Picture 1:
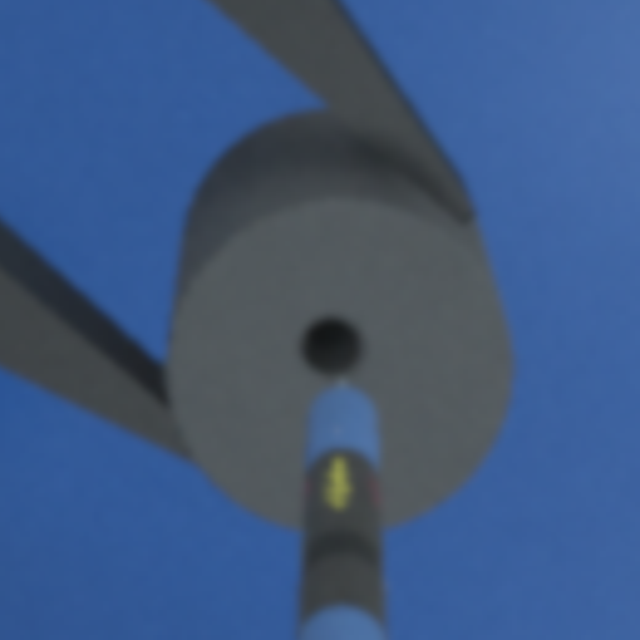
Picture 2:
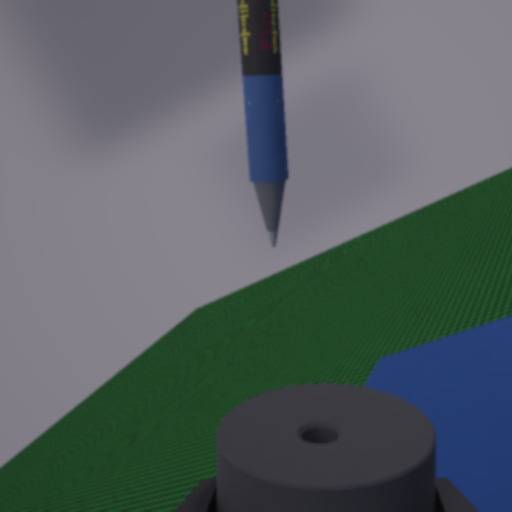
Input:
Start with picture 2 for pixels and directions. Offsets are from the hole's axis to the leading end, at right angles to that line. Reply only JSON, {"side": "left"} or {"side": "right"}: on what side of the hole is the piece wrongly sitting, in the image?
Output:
{"side": "left"}
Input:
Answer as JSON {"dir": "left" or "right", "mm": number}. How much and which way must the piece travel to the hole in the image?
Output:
{"dir": "right", "mm": 11.4}
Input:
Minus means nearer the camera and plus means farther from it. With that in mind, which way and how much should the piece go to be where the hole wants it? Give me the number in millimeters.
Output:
+9.5 mm
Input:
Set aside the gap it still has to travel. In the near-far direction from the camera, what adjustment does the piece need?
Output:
Move it farther from the camera.
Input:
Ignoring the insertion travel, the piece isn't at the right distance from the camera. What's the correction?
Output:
Move it farther from the camera.
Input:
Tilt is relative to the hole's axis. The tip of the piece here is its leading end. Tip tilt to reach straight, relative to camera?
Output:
5° toward the camera.
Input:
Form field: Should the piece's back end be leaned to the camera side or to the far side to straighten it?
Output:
The back end should be leaned 5° to the far side.
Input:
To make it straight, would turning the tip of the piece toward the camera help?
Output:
Yes
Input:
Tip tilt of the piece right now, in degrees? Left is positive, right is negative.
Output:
-3°
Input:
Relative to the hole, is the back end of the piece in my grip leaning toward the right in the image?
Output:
No
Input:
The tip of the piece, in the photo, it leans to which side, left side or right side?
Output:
right
